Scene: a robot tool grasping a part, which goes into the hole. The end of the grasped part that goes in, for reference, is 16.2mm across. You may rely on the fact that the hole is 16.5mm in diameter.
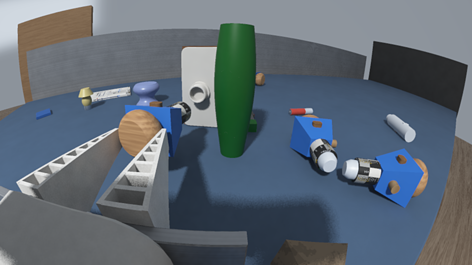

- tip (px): [186, 109]
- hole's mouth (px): [196, 94]
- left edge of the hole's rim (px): [189, 94]
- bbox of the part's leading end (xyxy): [181, 104, 191, 115]
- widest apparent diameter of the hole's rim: 14 px
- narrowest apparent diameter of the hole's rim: 14 px
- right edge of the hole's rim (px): [203, 94]
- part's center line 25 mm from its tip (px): [173, 116]
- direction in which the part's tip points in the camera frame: [0.23, -0.33, 0.91]

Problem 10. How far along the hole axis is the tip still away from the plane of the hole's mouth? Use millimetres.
Hard to tell from this far: roughly 22 to 46 mm. A closer look would settle it.
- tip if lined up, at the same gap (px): [188, 101]
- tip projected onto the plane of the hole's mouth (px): [194, 101]

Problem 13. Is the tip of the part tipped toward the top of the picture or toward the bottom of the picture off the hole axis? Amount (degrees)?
4 degrees down

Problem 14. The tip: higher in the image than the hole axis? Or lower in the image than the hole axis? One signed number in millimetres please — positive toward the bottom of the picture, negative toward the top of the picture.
8.5

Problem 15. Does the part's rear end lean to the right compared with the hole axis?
no

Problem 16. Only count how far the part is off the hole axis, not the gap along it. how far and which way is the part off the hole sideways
3.4 mm left

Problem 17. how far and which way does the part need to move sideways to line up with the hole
3.4 mm right
